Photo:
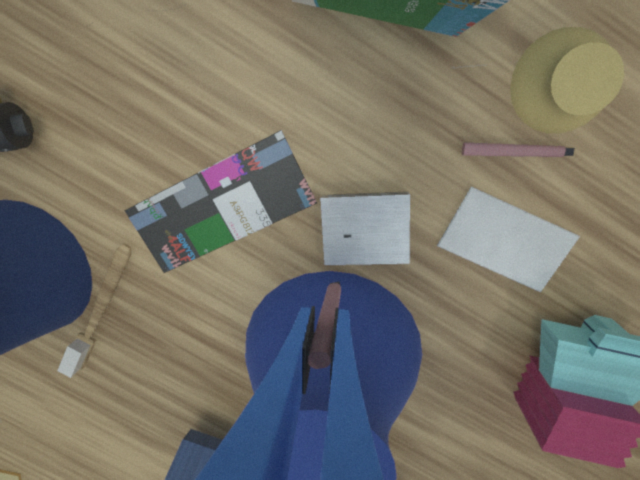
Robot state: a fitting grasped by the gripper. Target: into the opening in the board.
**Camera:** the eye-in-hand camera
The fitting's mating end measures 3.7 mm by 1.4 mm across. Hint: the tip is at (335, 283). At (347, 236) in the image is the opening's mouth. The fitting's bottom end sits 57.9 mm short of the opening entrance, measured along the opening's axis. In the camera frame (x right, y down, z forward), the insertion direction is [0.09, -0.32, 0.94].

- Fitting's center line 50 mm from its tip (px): (319, 358)
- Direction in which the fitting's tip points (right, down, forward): [0.12, -0.30, 0.95]
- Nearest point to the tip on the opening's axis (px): (343, 283)
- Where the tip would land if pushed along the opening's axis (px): (341, 236)
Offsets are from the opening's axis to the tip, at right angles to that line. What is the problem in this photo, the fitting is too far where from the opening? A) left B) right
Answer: A
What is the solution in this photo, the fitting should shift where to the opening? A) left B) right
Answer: B
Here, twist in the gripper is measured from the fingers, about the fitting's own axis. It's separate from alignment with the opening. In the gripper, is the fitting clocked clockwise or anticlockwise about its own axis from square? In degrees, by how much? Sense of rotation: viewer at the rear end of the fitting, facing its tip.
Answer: Unclear from this view: somewhere between 6 degrees clockwise and 28 degrees anticlockwise. I'd look again from closer, or from another side.
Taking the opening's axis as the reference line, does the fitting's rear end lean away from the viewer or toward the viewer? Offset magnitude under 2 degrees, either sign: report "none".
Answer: none
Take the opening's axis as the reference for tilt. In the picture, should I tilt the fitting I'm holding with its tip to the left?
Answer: Yes
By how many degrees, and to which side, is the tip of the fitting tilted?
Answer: 2° to the right
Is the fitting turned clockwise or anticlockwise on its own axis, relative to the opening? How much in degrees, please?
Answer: Can't tell exactly from this view: somewhere between 18 degrees clockwise and 16 degrees anticlockwise. I'd look again from closer, or from another side.
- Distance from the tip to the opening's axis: 2.9 mm
